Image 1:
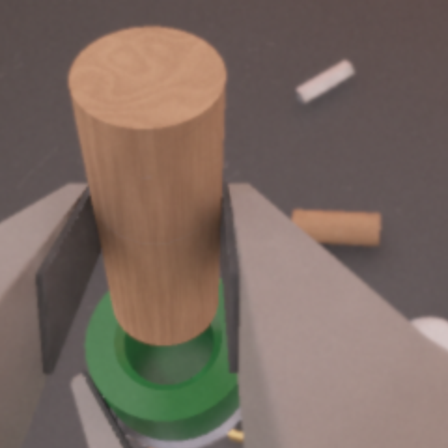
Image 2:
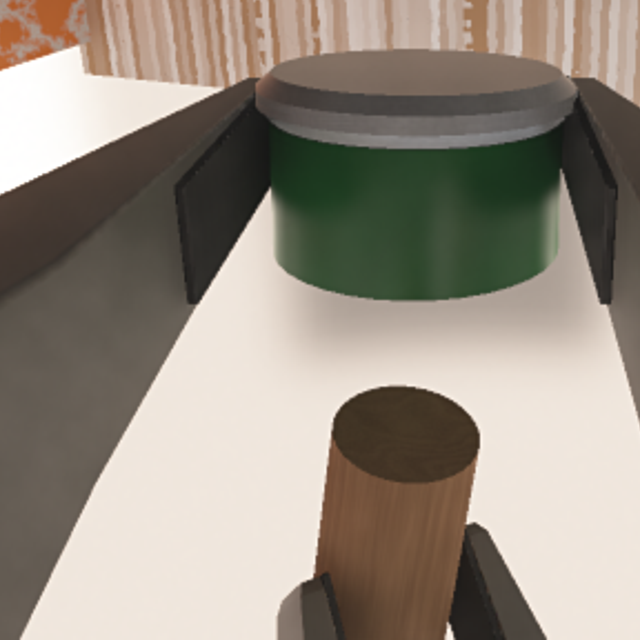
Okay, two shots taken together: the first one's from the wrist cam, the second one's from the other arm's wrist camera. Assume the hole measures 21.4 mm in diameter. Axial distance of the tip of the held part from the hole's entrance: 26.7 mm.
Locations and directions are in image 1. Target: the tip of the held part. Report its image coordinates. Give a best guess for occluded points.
(165, 298)
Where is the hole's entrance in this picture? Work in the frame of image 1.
(167, 337)
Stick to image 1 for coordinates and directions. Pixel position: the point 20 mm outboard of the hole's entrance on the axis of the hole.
(155, 300)
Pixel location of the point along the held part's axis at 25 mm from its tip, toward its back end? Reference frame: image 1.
(159, 218)
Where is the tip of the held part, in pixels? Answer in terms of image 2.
(406, 430)
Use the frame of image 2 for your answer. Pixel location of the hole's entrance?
(417, 240)
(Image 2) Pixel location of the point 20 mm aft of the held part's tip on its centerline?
(389, 547)
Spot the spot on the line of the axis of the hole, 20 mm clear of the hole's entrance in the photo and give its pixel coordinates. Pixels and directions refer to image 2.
(416, 372)
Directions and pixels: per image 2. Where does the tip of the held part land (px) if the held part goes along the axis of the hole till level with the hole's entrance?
(407, 250)
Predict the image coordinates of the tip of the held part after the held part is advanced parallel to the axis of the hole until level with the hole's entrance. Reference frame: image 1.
(180, 348)
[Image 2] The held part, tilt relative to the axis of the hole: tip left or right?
right
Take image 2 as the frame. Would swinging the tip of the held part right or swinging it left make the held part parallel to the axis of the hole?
left
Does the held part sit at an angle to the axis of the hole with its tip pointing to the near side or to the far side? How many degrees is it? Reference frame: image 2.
near side, 3.8°
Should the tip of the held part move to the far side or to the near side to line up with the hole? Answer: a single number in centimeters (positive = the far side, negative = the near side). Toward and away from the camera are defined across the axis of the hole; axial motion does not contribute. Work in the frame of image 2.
0.38
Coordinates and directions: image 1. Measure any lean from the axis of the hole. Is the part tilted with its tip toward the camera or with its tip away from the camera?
It's tilted 5.1° with its tip toward the camera.
